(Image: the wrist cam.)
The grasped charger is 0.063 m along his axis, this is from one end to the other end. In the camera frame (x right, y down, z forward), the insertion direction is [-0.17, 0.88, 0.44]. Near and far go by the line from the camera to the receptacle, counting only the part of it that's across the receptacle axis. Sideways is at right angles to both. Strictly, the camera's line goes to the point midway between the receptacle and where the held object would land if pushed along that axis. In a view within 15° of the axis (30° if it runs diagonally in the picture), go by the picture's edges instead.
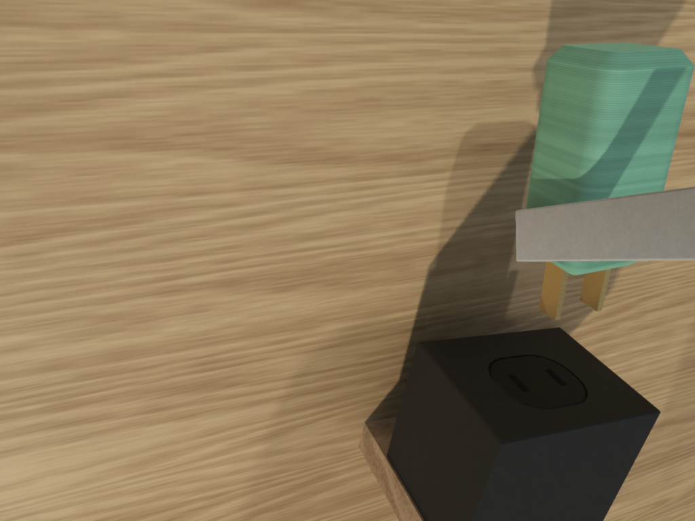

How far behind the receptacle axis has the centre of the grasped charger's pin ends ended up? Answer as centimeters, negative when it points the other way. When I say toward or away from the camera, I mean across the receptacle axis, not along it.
0.32
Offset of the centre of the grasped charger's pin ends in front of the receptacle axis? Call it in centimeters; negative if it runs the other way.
-0.32
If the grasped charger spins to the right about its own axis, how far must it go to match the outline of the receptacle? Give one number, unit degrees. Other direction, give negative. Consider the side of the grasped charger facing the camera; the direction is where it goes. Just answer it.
3
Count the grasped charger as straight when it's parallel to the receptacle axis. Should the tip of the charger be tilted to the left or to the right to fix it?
The tip should be tilted to the left.
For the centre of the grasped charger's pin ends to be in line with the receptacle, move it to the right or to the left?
Left
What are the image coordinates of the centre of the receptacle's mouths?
(537, 380)
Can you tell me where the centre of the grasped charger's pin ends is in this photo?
(569, 310)
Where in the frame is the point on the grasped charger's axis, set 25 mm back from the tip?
(587, 218)
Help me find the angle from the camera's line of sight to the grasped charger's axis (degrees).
62
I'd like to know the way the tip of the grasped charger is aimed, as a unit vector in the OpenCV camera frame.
[0.00, 0.90, 0.43]
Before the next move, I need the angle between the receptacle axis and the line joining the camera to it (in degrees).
58
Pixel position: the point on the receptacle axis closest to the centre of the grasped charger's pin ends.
(563, 314)
